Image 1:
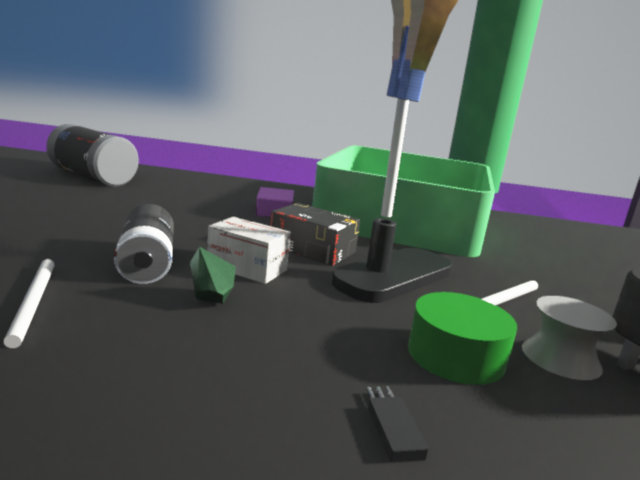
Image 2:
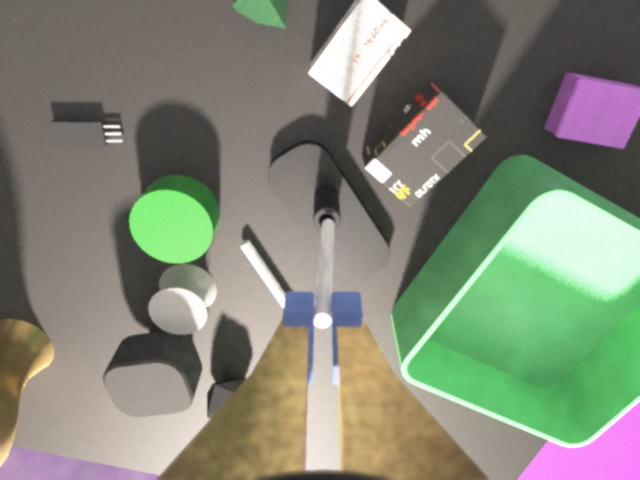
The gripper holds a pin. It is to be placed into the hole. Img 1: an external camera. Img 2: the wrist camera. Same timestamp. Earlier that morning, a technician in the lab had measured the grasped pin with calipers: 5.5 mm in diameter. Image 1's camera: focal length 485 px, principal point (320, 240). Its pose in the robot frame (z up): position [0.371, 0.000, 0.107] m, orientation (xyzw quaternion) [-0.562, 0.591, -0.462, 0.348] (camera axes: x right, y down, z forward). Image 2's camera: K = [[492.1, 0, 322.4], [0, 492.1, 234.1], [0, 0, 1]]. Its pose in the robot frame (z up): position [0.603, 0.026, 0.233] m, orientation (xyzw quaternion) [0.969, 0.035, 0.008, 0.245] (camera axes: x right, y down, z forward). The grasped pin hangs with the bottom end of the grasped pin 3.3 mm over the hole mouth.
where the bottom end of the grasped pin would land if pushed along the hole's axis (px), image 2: (328, 221)
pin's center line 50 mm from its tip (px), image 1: (400, 120)
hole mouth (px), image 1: (384, 221)
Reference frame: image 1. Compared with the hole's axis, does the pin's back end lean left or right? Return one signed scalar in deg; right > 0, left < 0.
-1
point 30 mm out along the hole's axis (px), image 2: (327, 254)
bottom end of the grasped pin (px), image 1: (386, 215)
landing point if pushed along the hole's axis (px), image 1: (385, 221)
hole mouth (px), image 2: (326, 220)
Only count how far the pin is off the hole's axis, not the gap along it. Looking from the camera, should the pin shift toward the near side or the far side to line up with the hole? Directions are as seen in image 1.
Near side
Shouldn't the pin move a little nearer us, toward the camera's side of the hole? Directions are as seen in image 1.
Yes
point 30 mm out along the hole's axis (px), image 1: (393, 166)
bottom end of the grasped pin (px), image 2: (328, 224)
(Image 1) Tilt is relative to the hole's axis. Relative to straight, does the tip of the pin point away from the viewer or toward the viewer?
away
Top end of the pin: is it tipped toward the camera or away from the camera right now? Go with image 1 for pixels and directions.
toward
